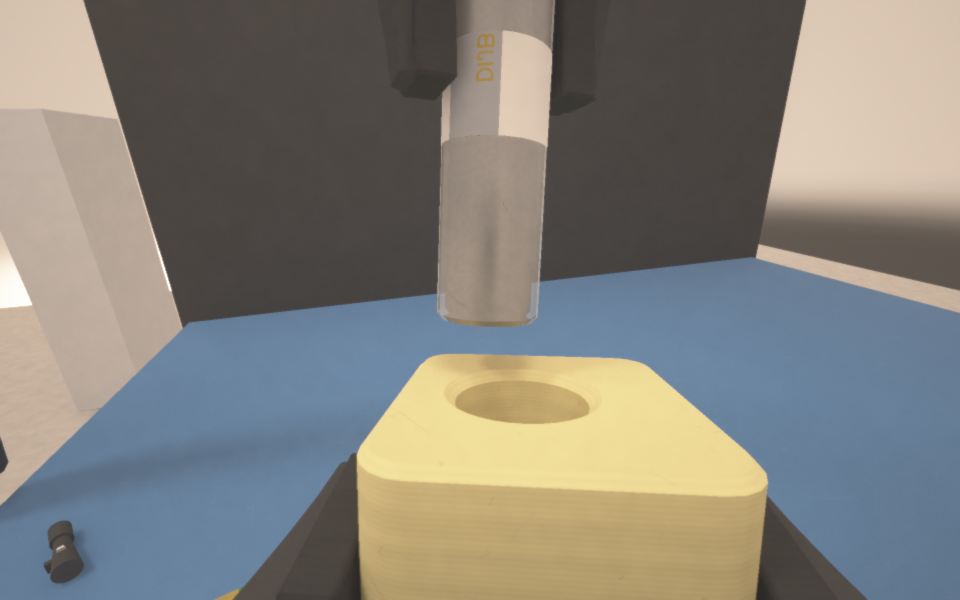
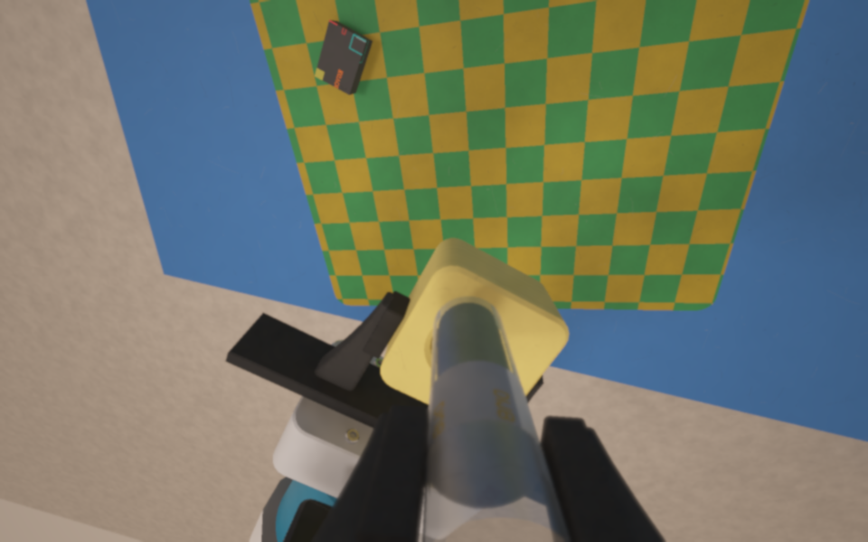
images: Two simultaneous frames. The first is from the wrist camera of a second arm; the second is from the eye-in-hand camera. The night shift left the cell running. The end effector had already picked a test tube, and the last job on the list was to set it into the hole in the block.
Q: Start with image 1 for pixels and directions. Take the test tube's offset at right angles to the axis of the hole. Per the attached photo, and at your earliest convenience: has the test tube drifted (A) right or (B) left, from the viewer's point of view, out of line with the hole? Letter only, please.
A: B

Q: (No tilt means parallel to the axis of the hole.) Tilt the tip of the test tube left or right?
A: Right

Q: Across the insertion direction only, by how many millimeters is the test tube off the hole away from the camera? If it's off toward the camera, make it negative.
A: +12 mm

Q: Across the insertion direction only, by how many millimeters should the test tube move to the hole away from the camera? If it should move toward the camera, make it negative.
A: -12 mm

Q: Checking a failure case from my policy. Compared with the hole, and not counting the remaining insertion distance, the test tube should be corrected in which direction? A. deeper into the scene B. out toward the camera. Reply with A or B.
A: B
